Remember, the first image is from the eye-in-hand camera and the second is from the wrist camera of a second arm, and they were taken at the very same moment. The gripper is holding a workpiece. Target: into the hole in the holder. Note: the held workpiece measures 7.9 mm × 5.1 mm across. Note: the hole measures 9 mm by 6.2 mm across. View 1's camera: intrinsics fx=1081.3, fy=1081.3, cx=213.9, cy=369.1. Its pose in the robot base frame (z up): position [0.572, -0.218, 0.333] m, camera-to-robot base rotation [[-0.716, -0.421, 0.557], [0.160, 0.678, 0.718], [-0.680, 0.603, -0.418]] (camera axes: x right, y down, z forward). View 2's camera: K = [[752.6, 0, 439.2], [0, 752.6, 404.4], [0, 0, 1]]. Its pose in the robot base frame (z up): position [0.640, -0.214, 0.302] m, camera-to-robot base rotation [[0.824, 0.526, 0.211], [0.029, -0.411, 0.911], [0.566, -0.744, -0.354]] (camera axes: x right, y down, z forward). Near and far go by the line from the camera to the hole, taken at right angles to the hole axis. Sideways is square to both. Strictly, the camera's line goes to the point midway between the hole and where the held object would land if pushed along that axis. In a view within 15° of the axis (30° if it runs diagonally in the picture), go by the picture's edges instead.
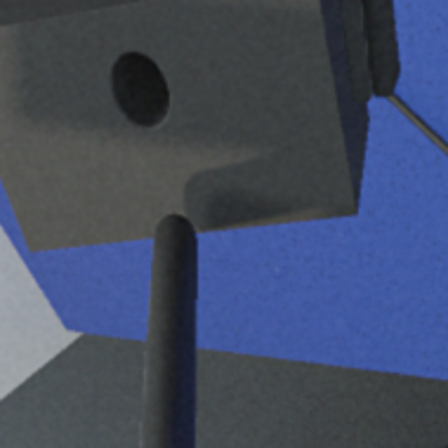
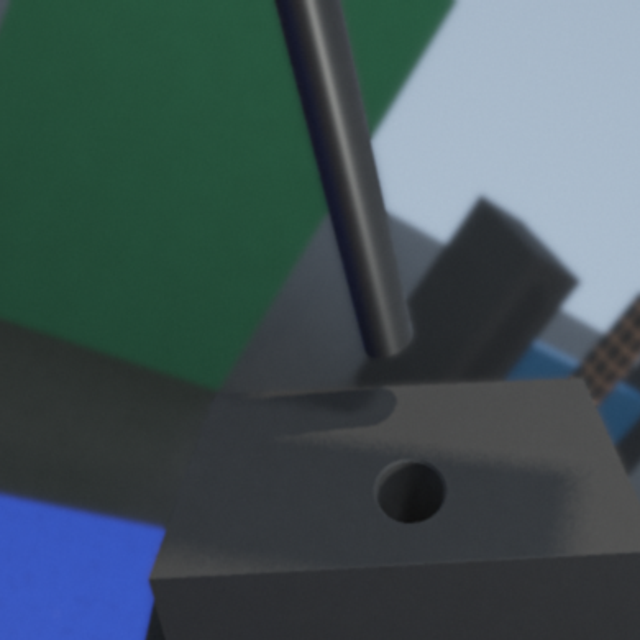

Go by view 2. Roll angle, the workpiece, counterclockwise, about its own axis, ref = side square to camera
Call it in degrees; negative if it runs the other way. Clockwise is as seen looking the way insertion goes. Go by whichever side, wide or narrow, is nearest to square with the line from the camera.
-18
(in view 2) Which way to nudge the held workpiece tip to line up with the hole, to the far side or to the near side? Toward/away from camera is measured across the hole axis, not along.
Near side
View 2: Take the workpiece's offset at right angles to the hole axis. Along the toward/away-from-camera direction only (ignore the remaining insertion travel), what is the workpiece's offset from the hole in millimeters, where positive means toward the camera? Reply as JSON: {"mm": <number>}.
{"mm": -15}
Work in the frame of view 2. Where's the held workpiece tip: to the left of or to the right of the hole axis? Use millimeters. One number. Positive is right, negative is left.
-1
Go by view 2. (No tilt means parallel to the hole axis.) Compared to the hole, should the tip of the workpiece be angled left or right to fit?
Left.
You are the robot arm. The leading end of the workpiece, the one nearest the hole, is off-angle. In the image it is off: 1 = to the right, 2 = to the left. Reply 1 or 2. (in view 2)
1
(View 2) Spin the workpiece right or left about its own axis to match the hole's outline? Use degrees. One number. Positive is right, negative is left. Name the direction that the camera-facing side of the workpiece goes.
13
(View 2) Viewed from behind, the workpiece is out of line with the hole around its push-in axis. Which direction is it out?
Clockwise
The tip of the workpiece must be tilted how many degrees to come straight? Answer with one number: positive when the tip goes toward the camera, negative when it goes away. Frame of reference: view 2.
-3°
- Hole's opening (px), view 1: (140, 91)
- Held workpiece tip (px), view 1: (175, 243)
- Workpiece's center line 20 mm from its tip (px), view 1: (171, 357)
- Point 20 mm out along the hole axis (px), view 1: (95, 183)
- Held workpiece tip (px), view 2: (388, 341)
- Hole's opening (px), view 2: (410, 488)
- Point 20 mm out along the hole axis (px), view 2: (401, 285)
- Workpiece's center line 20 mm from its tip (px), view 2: (341, 143)
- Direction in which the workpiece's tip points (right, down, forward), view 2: [0.18, 0.85, 0.49]
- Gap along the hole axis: 7 mm
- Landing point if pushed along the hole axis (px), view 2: (392, 401)
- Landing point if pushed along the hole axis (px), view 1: (187, 209)
